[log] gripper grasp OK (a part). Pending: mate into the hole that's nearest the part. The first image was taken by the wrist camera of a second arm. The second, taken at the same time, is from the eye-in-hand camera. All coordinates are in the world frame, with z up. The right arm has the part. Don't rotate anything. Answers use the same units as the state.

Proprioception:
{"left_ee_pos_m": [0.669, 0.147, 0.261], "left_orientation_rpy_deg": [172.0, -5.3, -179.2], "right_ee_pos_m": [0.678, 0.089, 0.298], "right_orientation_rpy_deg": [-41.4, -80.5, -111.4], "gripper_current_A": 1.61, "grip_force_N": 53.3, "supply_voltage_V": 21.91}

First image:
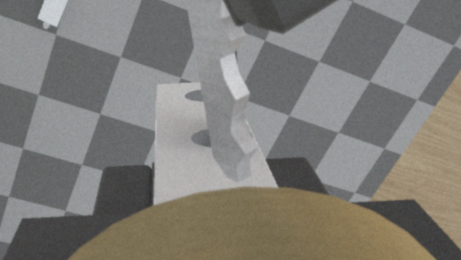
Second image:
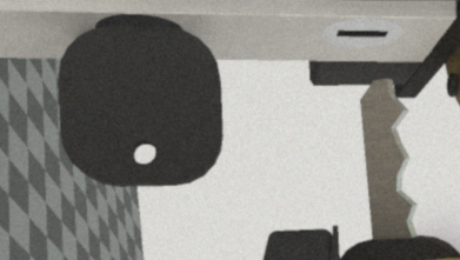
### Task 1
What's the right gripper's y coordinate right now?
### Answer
0.089 m
